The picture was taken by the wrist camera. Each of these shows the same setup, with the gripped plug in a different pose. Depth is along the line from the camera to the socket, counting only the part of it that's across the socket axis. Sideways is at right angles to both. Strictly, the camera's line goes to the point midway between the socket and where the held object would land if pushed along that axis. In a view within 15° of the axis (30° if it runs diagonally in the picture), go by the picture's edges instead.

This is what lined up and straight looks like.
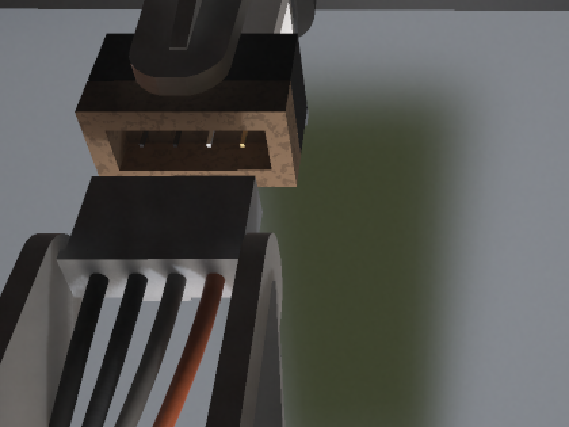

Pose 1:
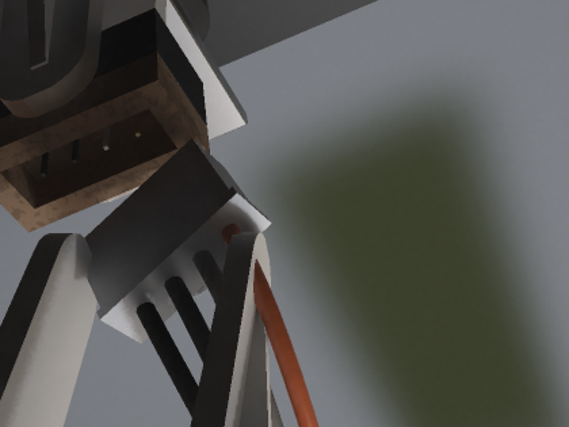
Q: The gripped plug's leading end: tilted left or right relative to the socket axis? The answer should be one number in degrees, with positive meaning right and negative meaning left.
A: -16

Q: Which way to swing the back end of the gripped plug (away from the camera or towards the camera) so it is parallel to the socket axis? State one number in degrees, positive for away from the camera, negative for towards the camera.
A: 8

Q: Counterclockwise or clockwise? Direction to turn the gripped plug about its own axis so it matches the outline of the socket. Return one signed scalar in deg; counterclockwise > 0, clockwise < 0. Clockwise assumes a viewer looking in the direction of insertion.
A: -11

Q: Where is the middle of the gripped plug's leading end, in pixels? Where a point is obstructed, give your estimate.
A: [149, 205]

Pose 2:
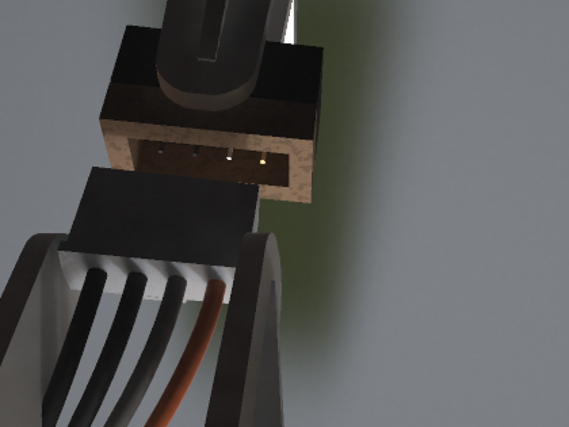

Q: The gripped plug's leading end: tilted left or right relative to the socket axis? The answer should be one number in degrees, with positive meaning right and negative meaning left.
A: 1

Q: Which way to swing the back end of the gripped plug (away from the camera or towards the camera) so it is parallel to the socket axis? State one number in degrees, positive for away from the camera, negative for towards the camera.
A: 7

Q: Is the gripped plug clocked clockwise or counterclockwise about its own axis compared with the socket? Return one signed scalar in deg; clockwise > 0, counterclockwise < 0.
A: 2

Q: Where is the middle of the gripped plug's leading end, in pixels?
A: [178, 192]

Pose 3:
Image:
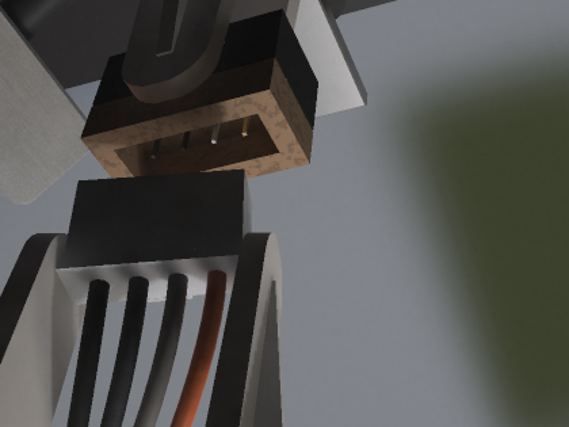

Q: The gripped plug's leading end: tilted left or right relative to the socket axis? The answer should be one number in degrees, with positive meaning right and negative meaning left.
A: -6

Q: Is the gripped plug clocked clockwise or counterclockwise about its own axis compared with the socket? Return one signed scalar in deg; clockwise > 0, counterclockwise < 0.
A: 17

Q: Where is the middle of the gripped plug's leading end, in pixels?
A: [167, 191]

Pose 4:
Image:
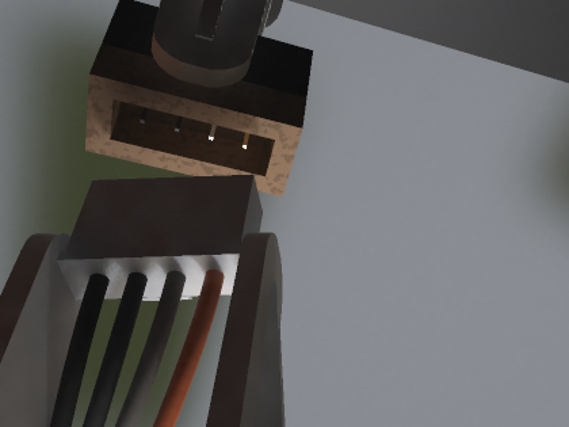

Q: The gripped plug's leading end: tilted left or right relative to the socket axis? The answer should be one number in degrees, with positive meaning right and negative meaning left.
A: 1

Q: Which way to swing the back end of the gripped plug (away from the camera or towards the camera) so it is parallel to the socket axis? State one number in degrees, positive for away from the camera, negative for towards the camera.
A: 2

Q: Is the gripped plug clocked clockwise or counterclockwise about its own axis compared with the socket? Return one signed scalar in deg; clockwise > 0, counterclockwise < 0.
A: -21

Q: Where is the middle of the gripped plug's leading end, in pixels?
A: [179, 195]
